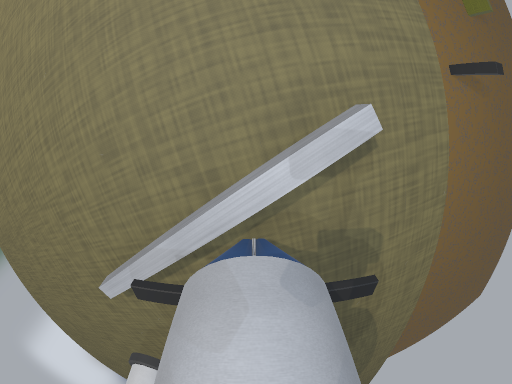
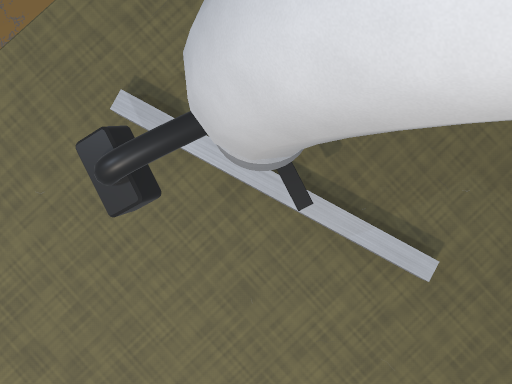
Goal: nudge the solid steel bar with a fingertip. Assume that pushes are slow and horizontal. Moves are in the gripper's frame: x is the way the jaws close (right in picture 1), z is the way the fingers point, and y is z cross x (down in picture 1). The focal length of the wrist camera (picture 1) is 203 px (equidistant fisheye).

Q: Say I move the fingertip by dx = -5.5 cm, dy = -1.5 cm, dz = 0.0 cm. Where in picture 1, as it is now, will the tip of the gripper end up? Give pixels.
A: [169, 223]

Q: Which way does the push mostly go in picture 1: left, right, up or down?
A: left

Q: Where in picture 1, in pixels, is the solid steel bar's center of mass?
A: [193, 231]

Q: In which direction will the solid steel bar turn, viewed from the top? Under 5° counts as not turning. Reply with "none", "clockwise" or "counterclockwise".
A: none

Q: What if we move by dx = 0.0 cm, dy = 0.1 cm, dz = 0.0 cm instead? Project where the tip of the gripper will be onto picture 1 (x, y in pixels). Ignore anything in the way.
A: [253, 245]

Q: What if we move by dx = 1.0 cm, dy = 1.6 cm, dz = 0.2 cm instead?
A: [268, 259]

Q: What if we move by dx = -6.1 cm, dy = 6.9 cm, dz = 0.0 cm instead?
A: [185, 303]
